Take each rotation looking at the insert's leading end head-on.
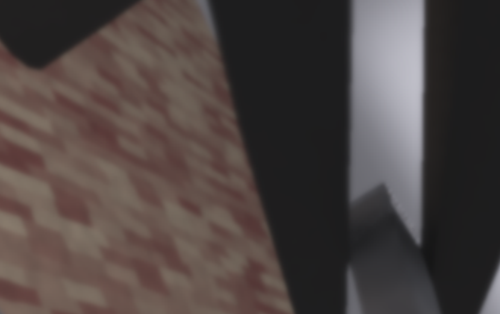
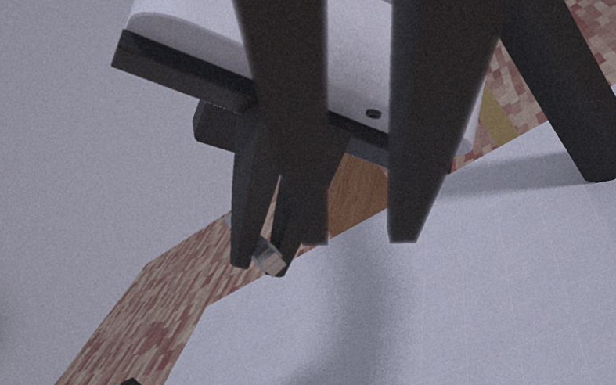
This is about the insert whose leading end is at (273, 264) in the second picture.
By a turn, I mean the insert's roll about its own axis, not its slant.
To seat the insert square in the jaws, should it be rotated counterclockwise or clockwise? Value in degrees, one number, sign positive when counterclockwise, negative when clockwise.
31.0
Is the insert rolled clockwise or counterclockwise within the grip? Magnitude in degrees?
clockwise, 31.0 deg
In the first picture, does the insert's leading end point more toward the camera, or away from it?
away
